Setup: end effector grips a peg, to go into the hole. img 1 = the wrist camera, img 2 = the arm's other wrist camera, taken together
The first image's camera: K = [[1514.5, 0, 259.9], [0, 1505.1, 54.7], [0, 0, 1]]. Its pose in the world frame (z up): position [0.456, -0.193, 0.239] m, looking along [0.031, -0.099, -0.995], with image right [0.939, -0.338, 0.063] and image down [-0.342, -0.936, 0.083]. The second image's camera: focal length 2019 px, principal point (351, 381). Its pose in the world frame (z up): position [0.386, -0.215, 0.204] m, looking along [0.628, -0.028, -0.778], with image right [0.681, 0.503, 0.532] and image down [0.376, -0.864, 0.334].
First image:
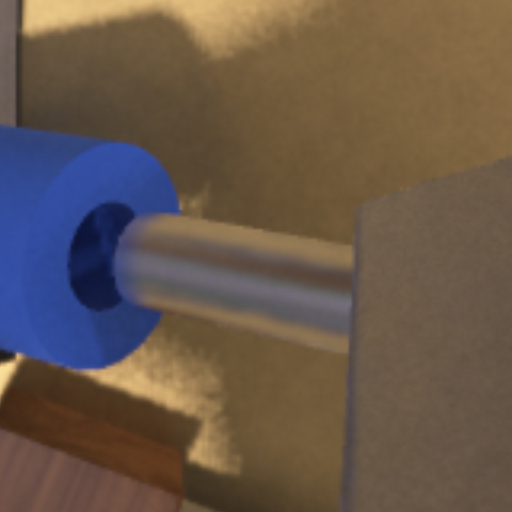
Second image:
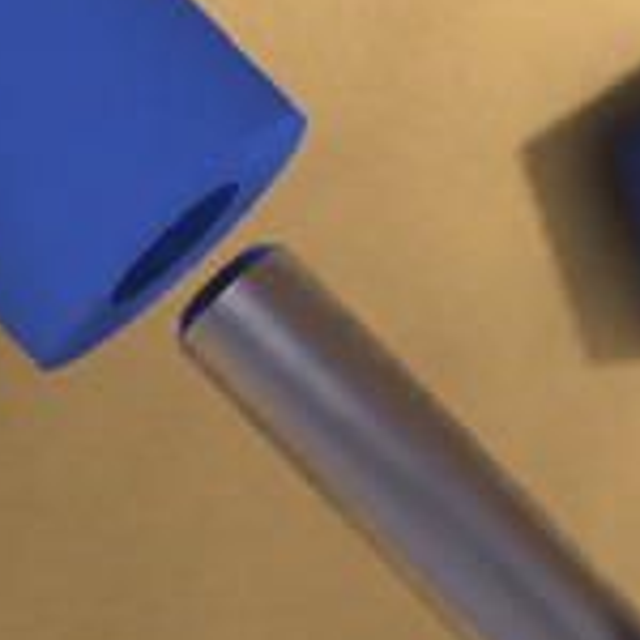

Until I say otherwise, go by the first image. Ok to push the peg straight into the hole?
Yes. It's lined up and straight, so push it straight in.
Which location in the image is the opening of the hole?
(107, 256)
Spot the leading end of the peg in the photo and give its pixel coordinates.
(137, 256)
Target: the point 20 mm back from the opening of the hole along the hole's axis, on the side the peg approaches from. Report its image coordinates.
(304, 297)
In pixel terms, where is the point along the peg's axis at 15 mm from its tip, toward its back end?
(285, 286)
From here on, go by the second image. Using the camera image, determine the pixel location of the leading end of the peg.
(218, 282)
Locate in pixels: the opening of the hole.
(174, 244)
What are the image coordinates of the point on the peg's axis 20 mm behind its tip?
(488, 562)
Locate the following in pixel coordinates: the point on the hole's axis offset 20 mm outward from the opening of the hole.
(443, 525)
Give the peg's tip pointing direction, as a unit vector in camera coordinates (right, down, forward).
[-0.69, -0.72, 0.07]
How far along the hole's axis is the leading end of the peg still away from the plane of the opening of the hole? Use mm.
3 mm
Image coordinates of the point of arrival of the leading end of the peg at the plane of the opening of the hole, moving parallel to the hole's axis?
(179, 241)
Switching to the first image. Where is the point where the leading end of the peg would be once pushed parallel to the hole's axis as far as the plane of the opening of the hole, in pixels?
(110, 251)
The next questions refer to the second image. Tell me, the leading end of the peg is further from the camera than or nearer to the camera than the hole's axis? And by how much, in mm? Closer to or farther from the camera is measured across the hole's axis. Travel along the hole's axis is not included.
0 mm
